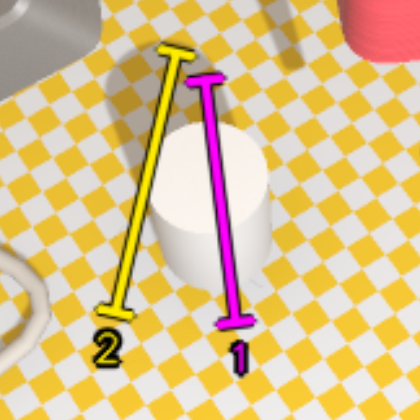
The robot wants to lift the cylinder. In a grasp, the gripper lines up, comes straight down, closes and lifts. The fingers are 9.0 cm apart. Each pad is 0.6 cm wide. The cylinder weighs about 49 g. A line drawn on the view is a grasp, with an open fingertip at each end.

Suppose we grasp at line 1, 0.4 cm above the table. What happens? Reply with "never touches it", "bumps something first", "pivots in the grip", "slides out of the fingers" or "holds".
holds
